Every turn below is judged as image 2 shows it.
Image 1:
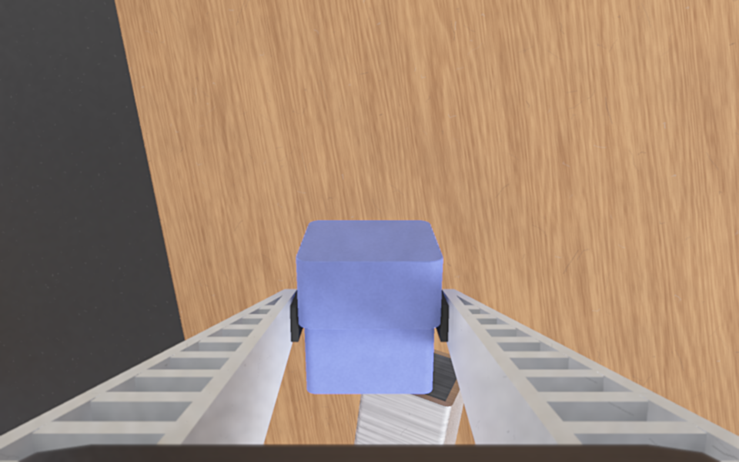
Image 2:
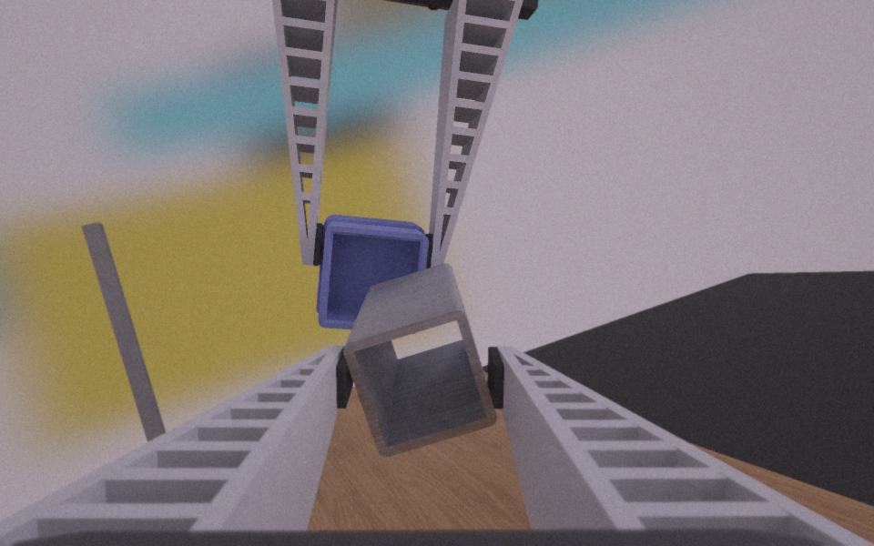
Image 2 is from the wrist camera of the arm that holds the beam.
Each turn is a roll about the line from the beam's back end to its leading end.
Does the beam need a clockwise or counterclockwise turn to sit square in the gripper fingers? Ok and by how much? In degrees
17.7° clockwise
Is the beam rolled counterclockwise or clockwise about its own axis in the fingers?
Counterclockwise
